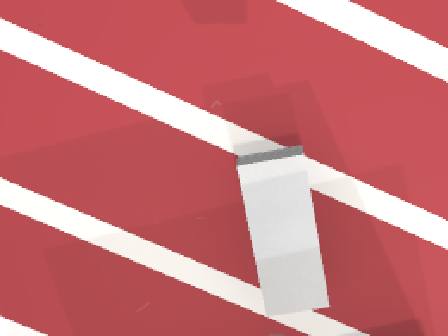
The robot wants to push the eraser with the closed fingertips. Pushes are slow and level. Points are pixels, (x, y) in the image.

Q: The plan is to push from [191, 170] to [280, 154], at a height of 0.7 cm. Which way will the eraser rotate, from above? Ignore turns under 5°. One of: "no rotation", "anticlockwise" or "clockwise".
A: clockwise

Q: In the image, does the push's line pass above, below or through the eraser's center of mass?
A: Above it

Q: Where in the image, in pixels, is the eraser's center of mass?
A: [284, 232]

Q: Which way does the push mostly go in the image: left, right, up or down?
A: right
